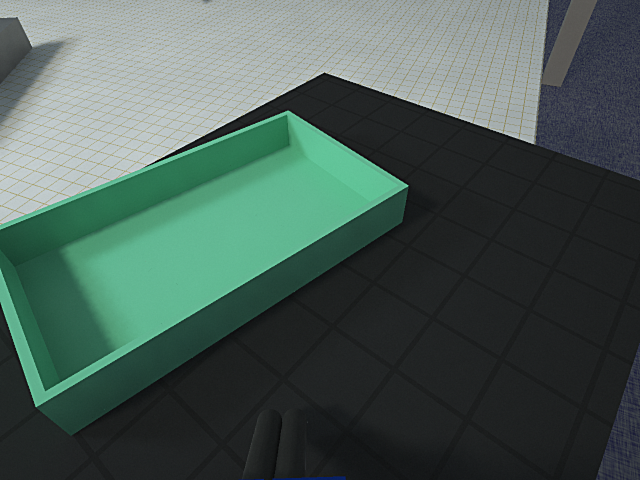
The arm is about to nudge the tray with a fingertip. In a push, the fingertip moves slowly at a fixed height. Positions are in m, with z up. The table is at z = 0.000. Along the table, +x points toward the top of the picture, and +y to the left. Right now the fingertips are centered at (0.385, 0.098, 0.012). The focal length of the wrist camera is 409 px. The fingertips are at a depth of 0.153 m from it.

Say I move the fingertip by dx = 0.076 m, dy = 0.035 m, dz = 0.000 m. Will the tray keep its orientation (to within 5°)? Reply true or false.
true
